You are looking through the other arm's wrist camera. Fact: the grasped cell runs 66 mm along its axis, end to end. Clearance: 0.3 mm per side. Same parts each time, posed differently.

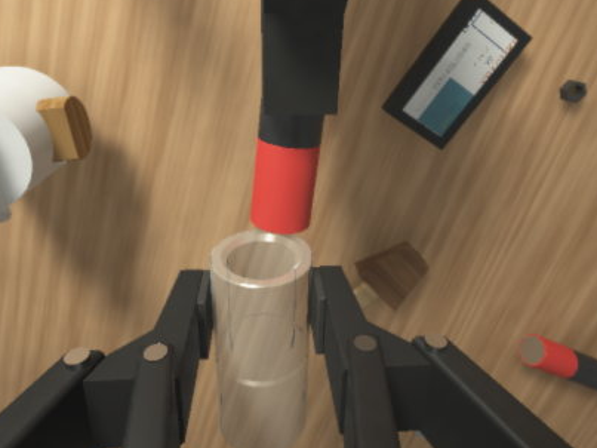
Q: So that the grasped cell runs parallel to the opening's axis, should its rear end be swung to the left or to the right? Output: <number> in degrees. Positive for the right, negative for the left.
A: -6
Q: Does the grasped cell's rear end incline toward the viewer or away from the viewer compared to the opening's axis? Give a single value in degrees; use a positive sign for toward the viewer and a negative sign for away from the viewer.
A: -3
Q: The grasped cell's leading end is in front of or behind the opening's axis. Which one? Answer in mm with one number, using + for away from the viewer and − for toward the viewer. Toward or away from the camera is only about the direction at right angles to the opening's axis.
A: 14.7
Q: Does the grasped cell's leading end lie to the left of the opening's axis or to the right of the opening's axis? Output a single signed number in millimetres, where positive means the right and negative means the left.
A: 5.2
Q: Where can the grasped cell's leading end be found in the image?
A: [280, 221]
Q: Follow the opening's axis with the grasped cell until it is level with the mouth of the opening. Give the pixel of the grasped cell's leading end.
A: [280, 227]
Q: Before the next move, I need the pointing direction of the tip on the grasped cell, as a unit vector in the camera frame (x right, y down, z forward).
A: [-0.11, 0.95, 0.28]

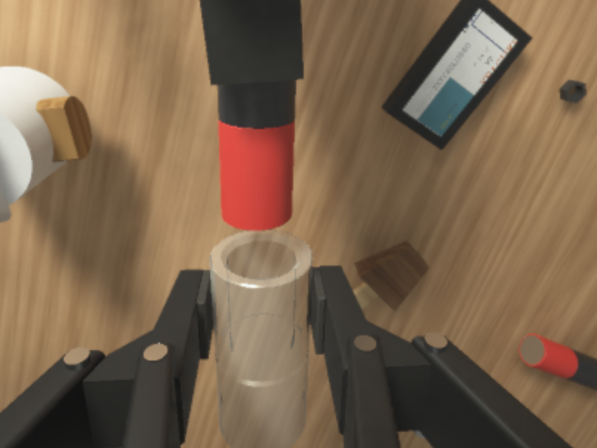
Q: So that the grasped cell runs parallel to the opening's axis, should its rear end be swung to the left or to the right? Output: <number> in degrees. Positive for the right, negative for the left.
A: -1
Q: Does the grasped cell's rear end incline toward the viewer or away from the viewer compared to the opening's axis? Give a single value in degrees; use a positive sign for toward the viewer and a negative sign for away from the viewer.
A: 0
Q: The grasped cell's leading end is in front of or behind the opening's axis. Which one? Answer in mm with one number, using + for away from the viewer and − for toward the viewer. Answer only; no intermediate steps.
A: -1.3
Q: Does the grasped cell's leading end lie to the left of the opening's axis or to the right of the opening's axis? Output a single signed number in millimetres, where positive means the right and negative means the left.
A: -1.2
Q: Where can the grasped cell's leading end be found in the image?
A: [257, 214]
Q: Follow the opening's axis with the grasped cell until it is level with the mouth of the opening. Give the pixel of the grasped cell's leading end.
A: [257, 257]
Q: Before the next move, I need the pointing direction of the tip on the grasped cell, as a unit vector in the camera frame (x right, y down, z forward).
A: [-0.03, 0.94, 0.34]

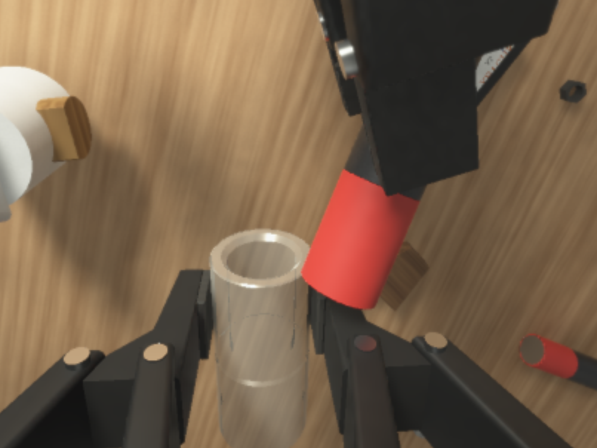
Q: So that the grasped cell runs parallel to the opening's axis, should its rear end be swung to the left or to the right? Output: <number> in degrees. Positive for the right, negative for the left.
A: -21
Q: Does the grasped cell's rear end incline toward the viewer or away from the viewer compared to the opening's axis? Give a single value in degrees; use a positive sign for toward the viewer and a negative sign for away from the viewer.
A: -17
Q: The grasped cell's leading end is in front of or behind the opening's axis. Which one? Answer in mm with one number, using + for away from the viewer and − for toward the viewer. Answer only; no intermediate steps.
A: -19.2
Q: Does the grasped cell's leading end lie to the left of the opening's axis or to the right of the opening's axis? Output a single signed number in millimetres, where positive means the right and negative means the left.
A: 19.0
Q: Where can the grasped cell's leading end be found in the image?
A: [337, 288]
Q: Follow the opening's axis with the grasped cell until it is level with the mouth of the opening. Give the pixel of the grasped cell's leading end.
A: [336, 302]
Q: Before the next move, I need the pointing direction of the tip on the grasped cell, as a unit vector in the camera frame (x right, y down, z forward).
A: [-0.38, 0.92, 0.06]

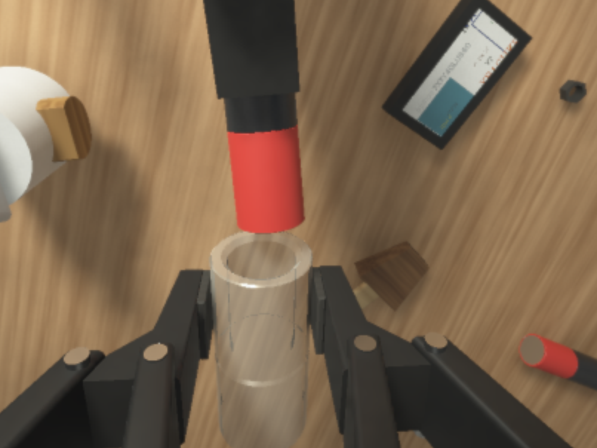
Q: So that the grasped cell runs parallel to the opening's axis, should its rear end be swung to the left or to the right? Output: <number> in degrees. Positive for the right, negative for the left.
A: 5
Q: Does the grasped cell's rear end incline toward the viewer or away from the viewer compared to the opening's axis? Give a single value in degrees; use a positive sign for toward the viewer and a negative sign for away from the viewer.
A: -9
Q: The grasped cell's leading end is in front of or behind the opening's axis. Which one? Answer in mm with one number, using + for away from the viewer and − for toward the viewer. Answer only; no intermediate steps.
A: 1.9
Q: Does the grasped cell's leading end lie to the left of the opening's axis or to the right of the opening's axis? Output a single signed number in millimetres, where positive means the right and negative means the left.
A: 2.6
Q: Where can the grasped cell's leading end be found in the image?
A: [271, 221]
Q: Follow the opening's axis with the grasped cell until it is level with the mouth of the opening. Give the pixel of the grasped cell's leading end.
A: [271, 250]
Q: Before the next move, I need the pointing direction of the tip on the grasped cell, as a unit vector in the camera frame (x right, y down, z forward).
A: [0.08, 0.98, 0.20]

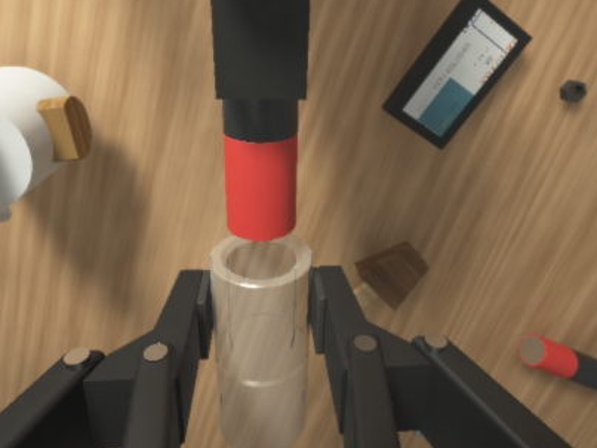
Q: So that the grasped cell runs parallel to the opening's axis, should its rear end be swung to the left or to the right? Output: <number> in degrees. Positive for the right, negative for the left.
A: 0
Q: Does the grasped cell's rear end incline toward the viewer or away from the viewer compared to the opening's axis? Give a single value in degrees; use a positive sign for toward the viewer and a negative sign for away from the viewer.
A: 0
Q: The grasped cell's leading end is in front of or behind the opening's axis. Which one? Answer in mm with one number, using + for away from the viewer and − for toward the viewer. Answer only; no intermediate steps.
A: 0.0
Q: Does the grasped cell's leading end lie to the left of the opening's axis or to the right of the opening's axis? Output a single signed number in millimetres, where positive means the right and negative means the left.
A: 0.0
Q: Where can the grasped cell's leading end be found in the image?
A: [261, 223]
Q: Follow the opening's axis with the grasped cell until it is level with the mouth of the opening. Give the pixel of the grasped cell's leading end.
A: [261, 254]
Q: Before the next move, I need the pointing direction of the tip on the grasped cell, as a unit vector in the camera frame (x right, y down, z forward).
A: [-0.02, 0.94, 0.34]

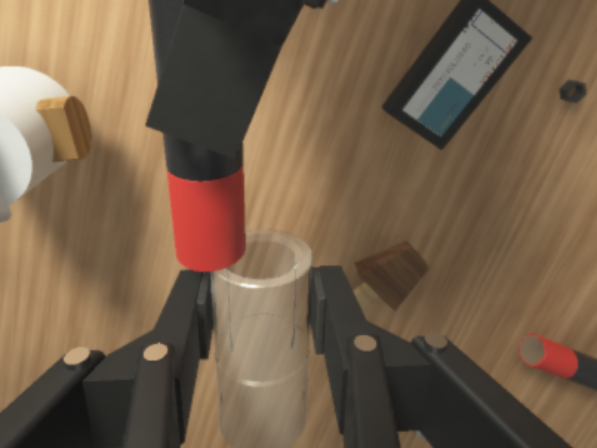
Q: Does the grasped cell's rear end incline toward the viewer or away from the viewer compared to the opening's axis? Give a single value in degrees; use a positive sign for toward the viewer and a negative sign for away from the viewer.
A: 5
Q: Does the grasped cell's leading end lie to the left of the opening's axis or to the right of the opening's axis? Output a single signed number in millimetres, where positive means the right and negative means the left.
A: -13.4
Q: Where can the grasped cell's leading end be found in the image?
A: [211, 250]
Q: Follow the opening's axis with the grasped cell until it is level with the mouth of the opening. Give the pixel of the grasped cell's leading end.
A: [211, 257]
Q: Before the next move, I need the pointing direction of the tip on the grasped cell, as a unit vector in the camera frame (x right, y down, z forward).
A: [-0.03, 0.91, 0.42]

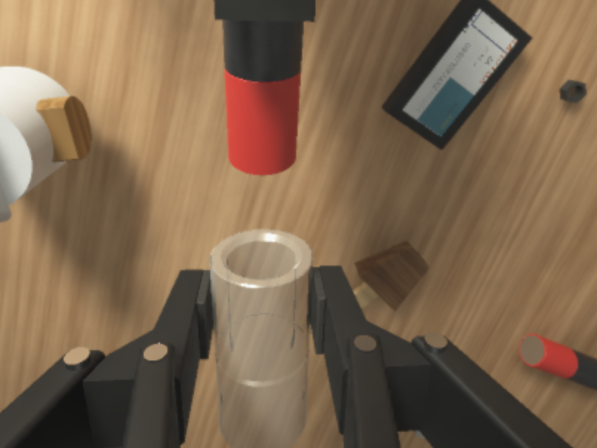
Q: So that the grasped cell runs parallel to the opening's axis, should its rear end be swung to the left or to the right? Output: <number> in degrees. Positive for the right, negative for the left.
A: -1
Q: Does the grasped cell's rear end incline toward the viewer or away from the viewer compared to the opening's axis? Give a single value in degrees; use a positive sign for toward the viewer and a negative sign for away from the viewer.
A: 13
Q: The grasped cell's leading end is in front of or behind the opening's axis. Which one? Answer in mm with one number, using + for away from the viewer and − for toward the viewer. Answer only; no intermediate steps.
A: 8.3
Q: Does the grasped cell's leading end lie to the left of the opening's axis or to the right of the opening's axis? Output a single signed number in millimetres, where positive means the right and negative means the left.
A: 0.4
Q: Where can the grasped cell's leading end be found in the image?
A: [262, 156]
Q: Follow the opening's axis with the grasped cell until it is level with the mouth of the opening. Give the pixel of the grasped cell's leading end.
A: [262, 238]
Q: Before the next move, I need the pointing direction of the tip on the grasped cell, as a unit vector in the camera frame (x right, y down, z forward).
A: [-0.05, 0.84, 0.55]
